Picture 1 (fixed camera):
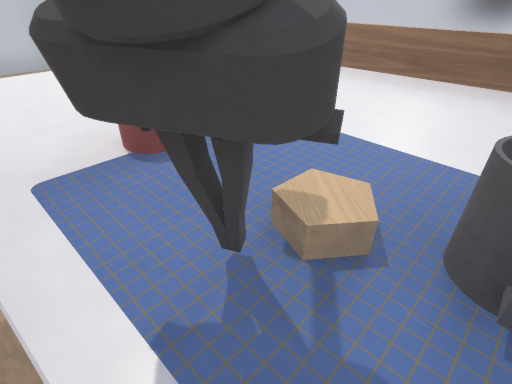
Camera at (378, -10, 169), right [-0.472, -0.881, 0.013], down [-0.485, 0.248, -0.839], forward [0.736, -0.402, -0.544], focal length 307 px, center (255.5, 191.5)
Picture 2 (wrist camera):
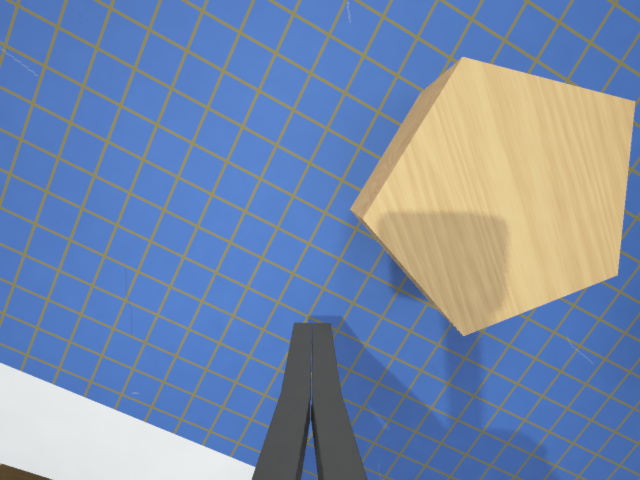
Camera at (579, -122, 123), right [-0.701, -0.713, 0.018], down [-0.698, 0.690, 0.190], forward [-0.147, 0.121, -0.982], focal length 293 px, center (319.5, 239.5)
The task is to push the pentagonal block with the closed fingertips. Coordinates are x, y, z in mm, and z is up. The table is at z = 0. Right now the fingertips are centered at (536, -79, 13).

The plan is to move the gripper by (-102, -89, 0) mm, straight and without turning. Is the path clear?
Yes

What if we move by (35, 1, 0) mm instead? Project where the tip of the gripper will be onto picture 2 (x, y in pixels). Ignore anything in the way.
(247, 279)

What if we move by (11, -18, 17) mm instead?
(326, 305)
